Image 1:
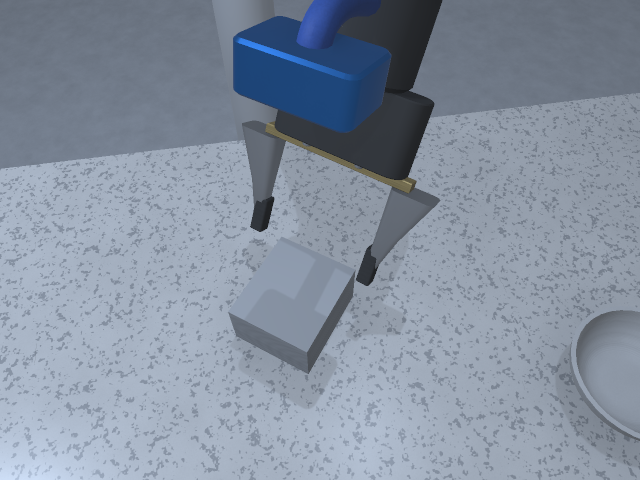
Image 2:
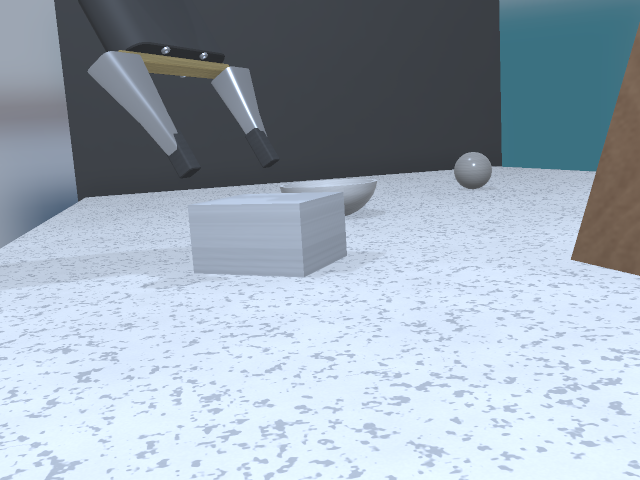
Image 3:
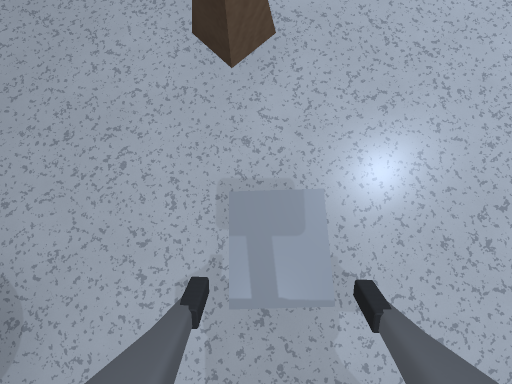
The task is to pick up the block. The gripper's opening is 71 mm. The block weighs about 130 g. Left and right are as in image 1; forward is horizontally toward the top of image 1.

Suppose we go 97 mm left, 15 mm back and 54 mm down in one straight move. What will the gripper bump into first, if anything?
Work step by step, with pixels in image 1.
Path of the gripper's tip: (309, 253) to (176, 312)
Height above the table: 55 mm to 1 mm
After 33 mm, a finger hits the block at (317, 294).
Answer: The block
